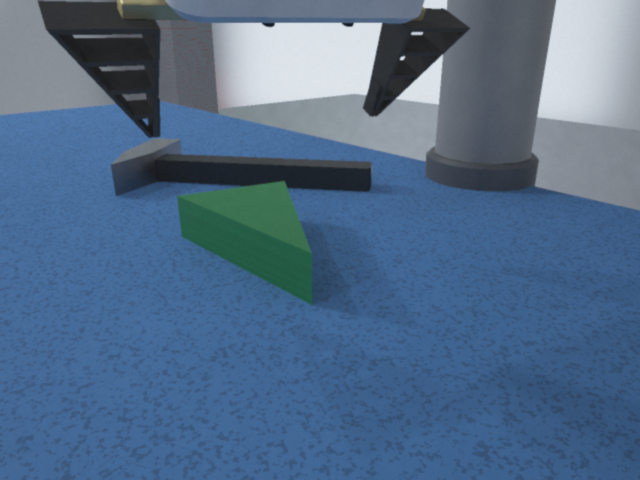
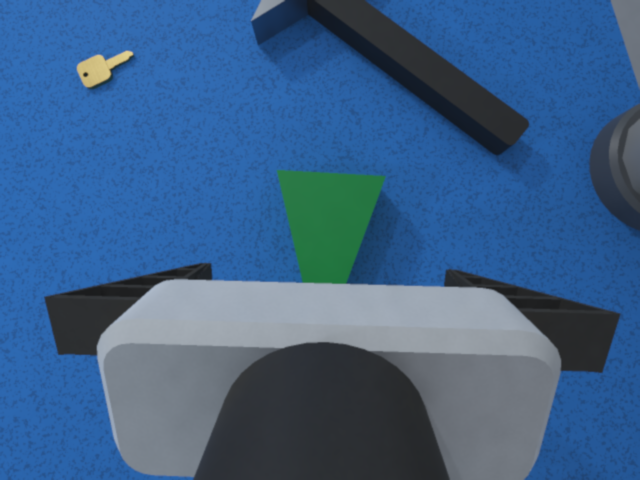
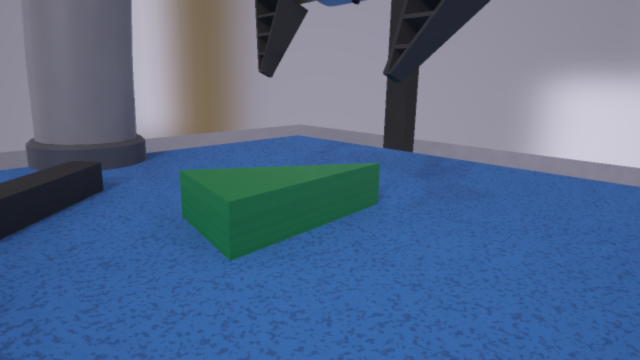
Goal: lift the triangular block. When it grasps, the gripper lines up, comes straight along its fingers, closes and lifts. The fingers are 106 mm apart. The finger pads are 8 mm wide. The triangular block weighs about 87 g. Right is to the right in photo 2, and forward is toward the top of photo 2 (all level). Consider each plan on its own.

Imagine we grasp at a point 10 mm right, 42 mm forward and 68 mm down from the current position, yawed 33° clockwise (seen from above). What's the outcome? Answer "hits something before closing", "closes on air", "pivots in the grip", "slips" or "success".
success

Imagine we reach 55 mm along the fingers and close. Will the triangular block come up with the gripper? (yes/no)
no

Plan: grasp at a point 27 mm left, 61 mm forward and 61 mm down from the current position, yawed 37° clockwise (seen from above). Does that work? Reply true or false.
false

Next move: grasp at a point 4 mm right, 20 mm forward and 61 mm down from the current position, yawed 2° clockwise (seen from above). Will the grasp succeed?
Yes

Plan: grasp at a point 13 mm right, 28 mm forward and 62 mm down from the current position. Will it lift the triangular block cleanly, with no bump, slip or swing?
Yes.

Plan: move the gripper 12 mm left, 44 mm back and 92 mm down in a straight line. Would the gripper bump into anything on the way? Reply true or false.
true

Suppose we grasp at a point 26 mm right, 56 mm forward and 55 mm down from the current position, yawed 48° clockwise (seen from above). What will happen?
It slips out of the fingers as they lift.

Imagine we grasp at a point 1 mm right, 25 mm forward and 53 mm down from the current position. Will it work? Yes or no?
Yes

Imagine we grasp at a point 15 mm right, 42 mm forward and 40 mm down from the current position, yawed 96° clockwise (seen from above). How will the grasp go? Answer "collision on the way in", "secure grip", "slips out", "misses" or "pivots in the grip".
misses

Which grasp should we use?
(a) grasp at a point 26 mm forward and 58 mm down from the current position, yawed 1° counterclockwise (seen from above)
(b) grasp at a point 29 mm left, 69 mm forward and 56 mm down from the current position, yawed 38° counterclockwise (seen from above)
(a)
